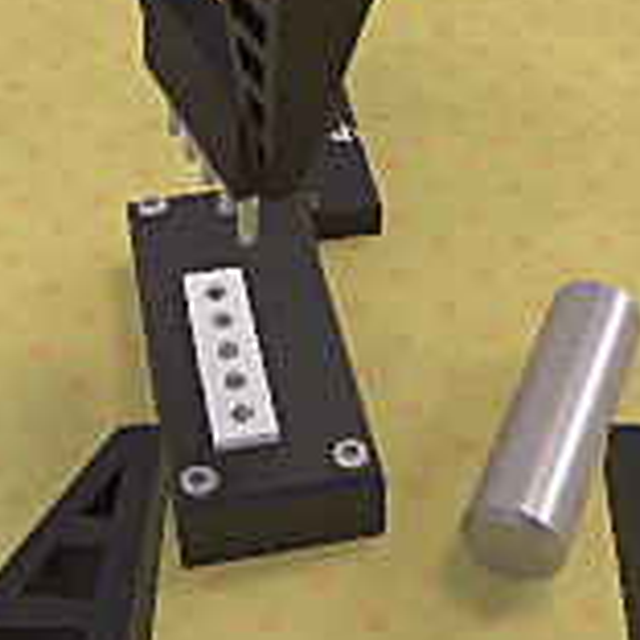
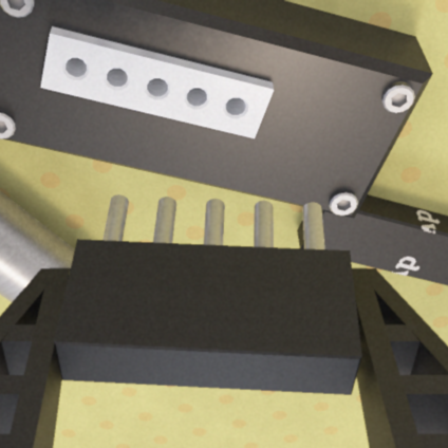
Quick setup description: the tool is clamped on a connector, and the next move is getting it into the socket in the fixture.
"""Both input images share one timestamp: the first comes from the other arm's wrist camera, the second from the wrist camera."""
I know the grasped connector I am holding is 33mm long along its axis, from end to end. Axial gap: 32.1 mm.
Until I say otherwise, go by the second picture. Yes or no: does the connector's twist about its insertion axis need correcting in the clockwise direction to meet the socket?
Yes
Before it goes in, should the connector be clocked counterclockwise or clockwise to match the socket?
clockwise
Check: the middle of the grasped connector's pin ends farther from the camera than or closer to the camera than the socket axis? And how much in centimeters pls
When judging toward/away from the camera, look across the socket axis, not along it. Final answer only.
Farther, 0.3 cm
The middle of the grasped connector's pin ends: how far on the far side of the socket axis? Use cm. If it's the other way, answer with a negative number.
0.3
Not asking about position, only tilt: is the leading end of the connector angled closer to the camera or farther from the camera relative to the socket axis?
Closer
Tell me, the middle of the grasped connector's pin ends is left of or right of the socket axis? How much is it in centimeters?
Right, 1.1 cm
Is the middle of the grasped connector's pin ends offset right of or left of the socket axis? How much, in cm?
Right, 1.1 cm
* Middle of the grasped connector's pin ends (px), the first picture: [209, 181]
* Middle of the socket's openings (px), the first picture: [227, 349]
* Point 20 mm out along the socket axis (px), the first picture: [220, 273]
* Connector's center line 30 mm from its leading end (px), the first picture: [213, 44]
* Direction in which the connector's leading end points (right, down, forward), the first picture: [-0.10, 0.63, 0.77]
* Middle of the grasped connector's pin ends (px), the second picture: [215, 205]
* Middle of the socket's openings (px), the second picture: [157, 88]
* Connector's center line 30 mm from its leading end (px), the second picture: [207, 351]
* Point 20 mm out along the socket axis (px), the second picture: [153, 147]
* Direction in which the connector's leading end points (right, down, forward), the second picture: [0.06, -0.72, 0.69]
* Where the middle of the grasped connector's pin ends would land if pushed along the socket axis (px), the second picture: [211, 103]
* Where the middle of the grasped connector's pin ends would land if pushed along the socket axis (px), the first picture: [220, 308]
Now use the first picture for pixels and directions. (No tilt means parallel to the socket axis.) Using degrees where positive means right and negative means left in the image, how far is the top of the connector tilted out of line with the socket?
5°
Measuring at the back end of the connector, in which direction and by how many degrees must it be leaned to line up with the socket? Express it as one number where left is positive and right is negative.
+5°
